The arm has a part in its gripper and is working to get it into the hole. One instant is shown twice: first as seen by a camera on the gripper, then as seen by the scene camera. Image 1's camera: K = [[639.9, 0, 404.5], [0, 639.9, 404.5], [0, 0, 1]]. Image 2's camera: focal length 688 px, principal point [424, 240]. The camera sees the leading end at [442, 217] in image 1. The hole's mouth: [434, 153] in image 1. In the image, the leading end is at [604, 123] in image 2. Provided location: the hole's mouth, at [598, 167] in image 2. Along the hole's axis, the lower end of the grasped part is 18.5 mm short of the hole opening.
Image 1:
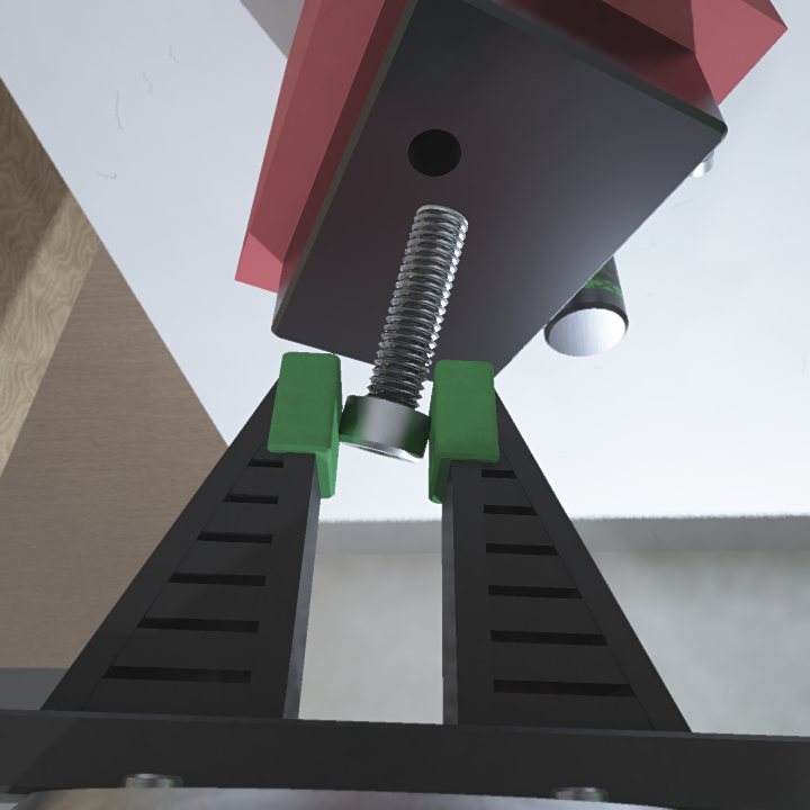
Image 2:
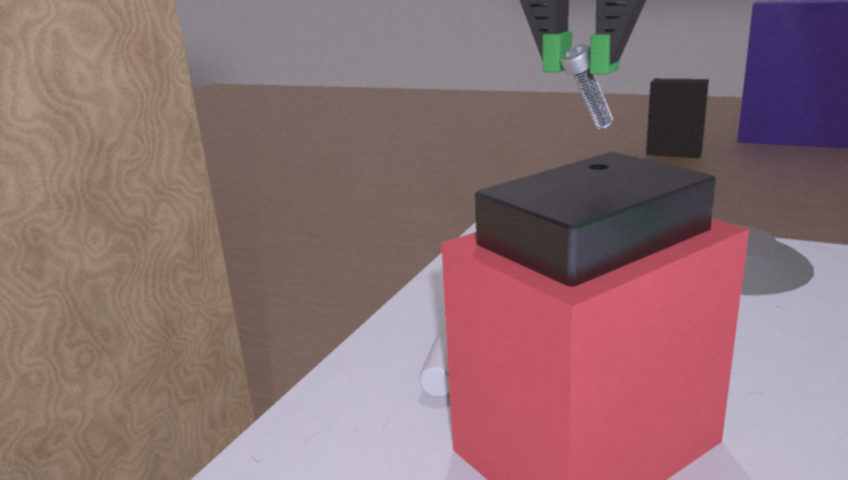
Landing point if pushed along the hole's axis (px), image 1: [441, 141]
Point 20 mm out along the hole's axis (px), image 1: [435, 236]

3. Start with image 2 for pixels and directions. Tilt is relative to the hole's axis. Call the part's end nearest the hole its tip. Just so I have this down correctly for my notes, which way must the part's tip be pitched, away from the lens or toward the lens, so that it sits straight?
Toward

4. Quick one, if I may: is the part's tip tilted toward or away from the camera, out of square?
Away
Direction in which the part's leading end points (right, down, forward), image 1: [0.26, -0.95, 0.14]

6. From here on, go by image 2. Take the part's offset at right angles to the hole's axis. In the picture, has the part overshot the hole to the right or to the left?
It has overshot to the right.

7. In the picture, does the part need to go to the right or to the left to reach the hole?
It needs to go to the left.

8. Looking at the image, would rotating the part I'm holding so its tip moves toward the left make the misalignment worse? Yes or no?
No
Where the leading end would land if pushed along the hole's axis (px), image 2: [602, 165]
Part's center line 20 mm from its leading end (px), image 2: [587, 83]
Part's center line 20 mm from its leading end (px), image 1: [406, 347]

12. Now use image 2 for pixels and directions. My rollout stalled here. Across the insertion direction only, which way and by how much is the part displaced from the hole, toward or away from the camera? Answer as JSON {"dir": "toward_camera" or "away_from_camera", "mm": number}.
{"dir": "away_from_camera", "mm": 1.8}
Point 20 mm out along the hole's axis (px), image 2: [600, 120]
